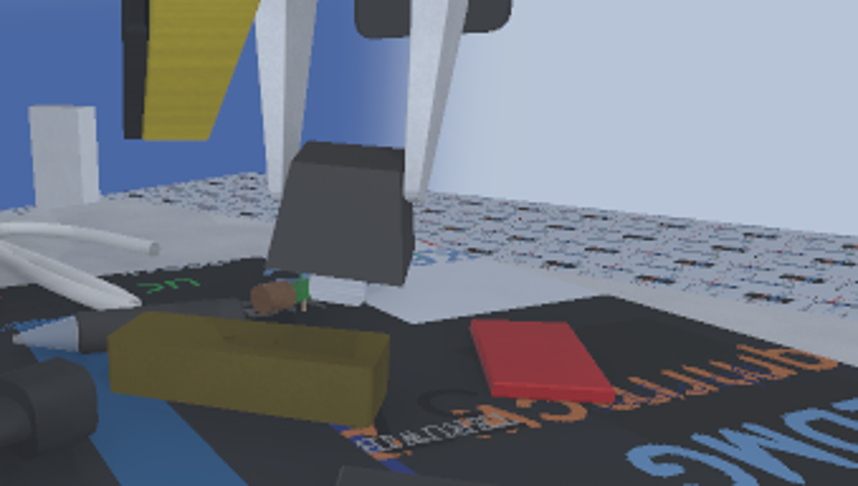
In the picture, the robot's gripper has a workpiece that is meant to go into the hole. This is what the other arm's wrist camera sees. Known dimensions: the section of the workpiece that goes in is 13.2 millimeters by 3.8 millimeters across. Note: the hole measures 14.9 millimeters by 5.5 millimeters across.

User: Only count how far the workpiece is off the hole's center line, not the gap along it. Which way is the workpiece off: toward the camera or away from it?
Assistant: Toward the camera, 13.2 mm.

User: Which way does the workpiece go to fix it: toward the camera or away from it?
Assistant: Away from the camera, 13.2 mm.

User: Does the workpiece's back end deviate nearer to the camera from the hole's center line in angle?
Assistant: Yes

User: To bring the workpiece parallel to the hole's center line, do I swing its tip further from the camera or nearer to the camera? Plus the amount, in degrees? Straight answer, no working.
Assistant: Nearer, 11°

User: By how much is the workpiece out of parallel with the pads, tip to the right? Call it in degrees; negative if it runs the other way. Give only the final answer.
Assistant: -8
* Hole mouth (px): [251, 338]
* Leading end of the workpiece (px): [336, 300]
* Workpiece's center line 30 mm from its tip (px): [348, 179]
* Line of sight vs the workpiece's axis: 63°
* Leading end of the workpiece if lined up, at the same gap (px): [252, 285]
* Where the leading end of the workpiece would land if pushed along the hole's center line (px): [334, 357]
